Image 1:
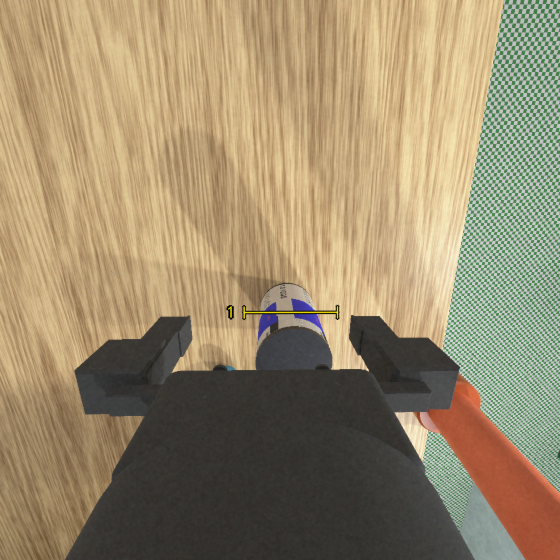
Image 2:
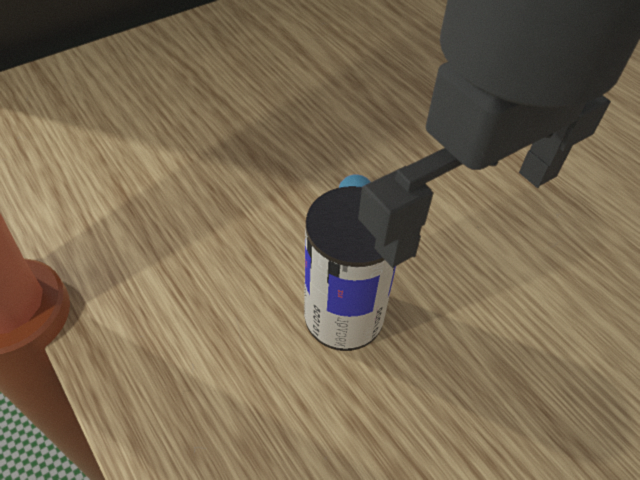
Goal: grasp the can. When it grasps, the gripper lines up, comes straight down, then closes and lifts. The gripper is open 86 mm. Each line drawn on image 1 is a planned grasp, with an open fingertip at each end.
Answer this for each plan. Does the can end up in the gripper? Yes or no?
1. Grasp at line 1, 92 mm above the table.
No
